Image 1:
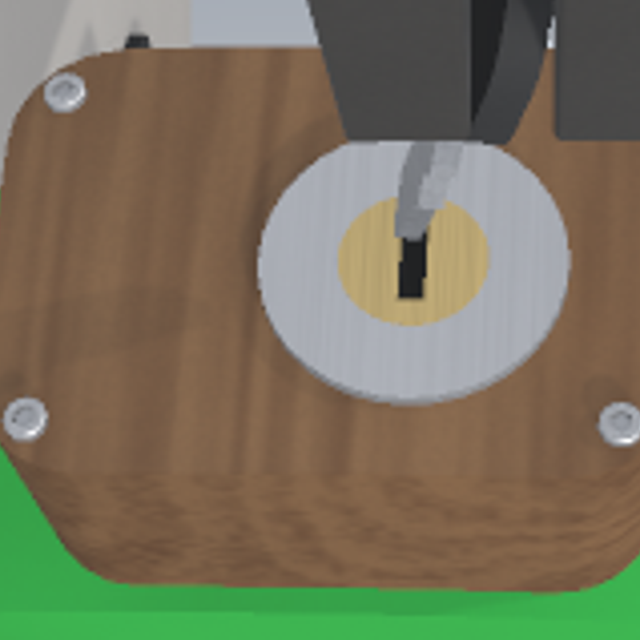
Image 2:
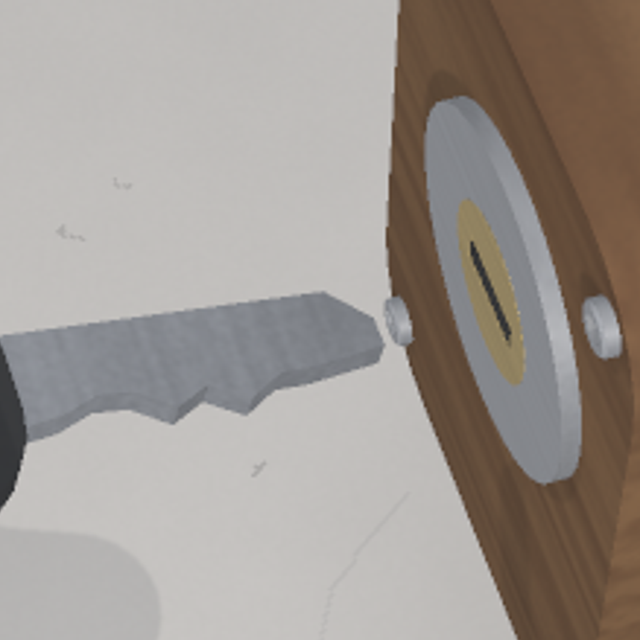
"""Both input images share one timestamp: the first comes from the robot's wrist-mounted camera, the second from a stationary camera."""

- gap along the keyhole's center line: 10 mm
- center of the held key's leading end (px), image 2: [375, 340]
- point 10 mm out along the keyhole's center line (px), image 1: [408, 210]
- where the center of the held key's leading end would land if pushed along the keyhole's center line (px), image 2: [497, 308]
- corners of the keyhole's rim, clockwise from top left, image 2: [471, 235], [511, 330], [509, 348], [470, 254]
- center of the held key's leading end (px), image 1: [407, 226]
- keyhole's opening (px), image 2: [490, 292]
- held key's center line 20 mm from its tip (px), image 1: [450, 120]
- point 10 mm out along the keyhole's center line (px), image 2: [363, 325]
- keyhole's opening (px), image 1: [413, 259]
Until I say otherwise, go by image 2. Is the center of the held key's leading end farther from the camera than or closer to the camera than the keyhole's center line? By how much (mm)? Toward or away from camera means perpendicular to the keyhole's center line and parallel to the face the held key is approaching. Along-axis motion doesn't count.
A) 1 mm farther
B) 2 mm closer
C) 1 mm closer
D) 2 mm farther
C
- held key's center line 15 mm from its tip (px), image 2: [187, 367]
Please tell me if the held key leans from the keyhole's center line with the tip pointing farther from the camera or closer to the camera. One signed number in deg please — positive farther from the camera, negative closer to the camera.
11
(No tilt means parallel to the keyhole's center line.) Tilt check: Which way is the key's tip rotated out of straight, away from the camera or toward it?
The tip is rotated 11° away from the camera.
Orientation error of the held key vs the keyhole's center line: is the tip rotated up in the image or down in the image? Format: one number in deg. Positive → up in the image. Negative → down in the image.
-6
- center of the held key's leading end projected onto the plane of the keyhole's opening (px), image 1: [412, 272]
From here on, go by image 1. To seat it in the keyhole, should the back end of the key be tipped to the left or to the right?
left
